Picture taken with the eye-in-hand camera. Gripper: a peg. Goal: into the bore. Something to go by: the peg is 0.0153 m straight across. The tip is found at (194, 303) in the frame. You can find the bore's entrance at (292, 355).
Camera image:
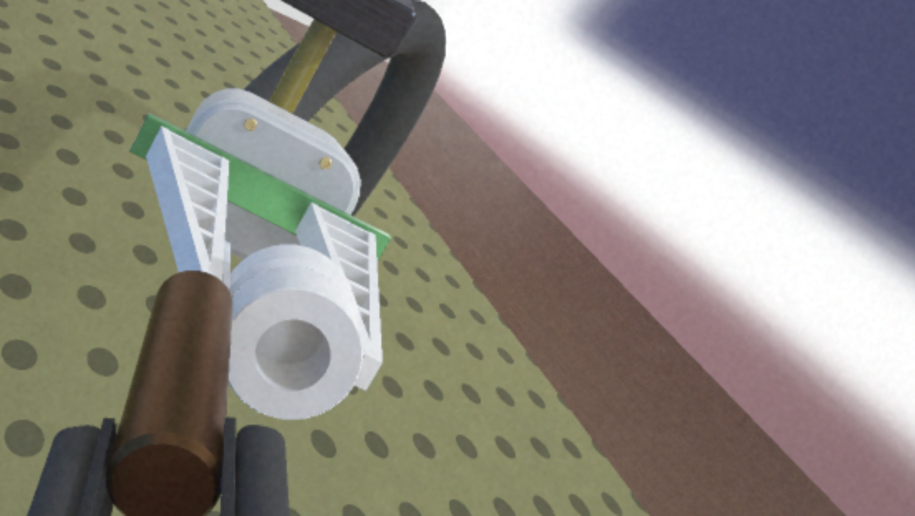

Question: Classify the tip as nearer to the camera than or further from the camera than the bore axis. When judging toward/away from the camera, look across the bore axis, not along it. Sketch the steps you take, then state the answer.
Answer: Tip at (194, 303), bore at (292, 355)
Gap along the axis ≈ 3.6 mm
Pushed straight in, it lands at (195, 295)
Its miss has a component of 58.6 px nearer to the camera
Scale that way ≈ 4.64 px/mm
Offset = 58.6 / 4.64 = 12.6 mm
=> nearer
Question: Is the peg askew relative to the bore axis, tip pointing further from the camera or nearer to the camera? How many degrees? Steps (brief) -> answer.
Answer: Tip at (194, 303)
30 mm back along its center line: (177, 402)
If it were straight, that would be at (178, 384)
The difference has a component of 19.1 px further from the camera
At about 6.08 px/mm, that's 19.1 / 6.08 = 3.1 mm
Its rear end leans asin(3.1 / 30) = 6° that way, so its tip points nearer to the camera
=> nearer, 6°
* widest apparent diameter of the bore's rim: 76 px
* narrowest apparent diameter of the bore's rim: 71 px
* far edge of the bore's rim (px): (291, 391)
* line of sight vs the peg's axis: 30°
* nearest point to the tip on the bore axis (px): (293, 364)
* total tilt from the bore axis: 6°
